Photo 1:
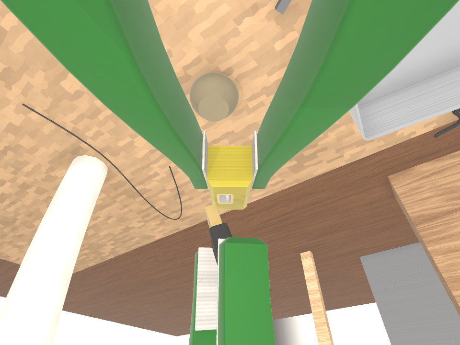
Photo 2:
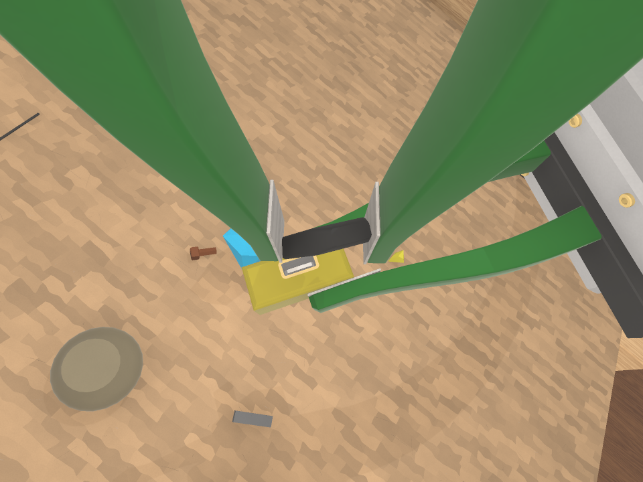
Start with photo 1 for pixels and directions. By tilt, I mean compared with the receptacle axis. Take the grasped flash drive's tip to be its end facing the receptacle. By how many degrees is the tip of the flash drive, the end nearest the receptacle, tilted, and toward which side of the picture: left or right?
17° to the left

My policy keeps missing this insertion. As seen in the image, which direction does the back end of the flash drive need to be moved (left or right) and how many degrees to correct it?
Left, 17 degrees

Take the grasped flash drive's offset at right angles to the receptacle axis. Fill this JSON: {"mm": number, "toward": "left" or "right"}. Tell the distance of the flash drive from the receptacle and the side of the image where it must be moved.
{"mm": 5.9, "toward": "right"}

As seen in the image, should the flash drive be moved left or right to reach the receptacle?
Right

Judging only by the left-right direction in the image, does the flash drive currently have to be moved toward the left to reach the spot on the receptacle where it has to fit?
No

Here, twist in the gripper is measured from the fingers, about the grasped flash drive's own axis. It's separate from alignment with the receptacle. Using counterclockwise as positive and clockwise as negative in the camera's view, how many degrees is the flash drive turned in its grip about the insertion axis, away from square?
+16°

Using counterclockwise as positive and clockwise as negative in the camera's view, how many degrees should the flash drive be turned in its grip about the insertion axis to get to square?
-16°

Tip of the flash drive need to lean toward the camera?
Yes

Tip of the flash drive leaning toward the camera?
No
